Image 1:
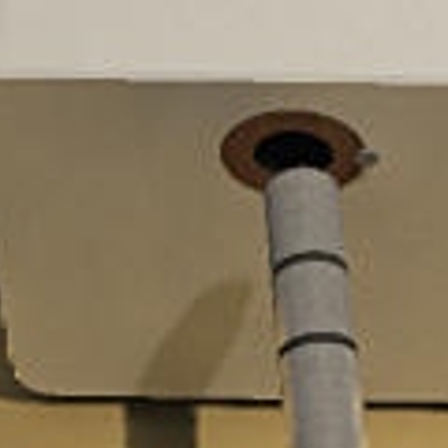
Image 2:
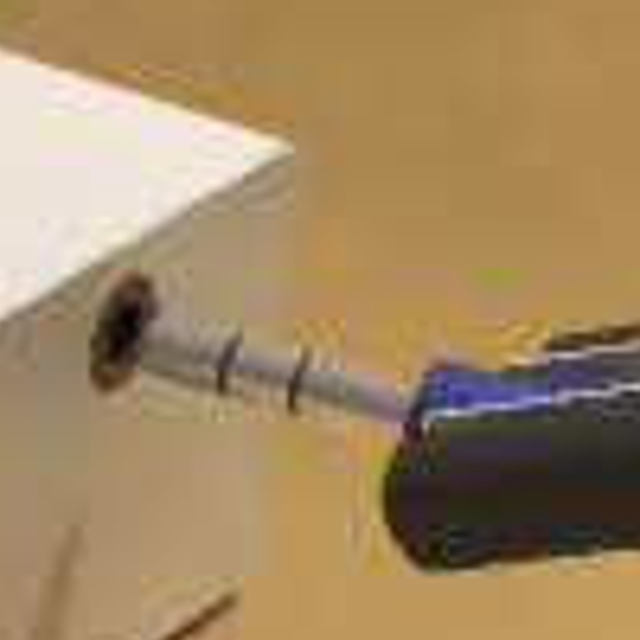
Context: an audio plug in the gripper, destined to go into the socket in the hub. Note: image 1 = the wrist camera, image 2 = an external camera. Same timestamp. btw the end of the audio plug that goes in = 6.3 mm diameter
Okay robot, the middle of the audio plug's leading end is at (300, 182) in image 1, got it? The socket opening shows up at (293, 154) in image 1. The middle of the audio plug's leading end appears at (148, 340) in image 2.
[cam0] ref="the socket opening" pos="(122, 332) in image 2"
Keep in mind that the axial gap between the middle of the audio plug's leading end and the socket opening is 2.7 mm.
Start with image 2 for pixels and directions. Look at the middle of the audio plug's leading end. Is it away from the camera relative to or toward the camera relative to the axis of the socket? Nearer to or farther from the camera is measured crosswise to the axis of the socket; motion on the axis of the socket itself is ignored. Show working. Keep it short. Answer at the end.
Image 2: leading end at (148, 340), socket at (122, 332)
Image 1: leading end at (300, 182), socket at (293, 154)
Let g be the gap along the axis, d the offset away from image 2's camera, and s the offset downward in image 2
s ≈ -0.1 mm
In image 2 it looks 2.7 mm out along the axis: 0.9 g + 0.44 d = 2.7
In image 1 it looks 0.6 mm across the axis (right is positive): 0.9 d - 0.44 s = 0.6
Solving: g = 2.7 mm, d = 0.6 mm
=> away
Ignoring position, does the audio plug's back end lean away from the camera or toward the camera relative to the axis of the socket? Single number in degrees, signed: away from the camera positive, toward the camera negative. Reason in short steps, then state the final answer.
Leading end at (148, 340)
20 mm back along its center line: (332, 393)
If it were straight, that would be at (322, 400)
The difference has a component of 8.5 px away from the camera
At about 4.2 px/mm, that's 8.5 / 4.2 = 2.0 mm
Its back end leans asin(2.0 / 20) = 6° that way, so its leading end points toward the camera
=> +6
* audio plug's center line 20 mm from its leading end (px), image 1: (321, 392)
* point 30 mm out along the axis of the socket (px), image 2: (384, 422)
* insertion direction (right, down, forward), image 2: [-0.81, -0.26, 0.52]
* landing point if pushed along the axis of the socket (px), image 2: (125, 333)
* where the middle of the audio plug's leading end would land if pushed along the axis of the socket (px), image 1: (300, 156)
